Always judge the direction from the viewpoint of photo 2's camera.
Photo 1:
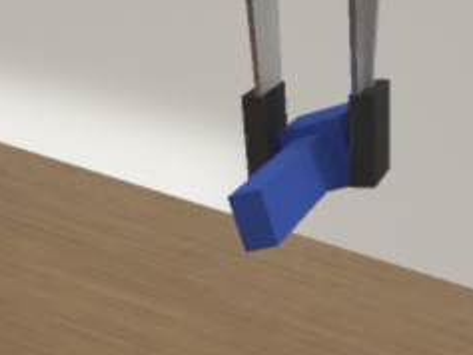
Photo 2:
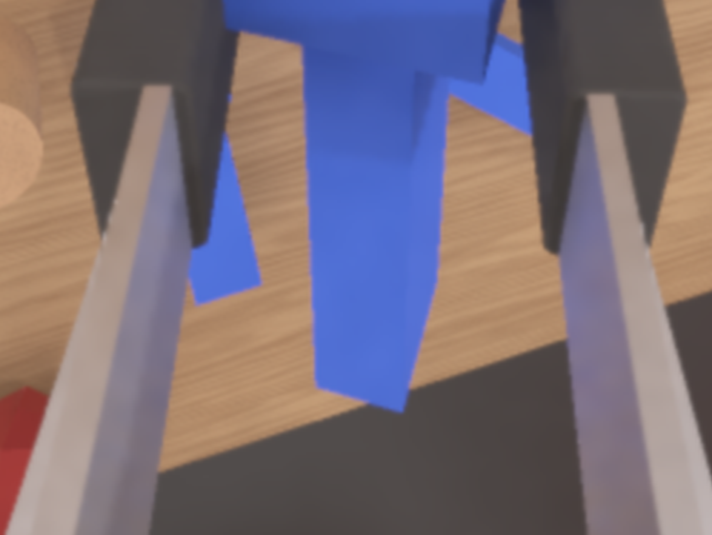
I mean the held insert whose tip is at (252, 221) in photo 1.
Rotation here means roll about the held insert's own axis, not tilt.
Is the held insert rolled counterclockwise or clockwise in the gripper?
Clockwise

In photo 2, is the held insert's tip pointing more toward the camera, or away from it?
Away
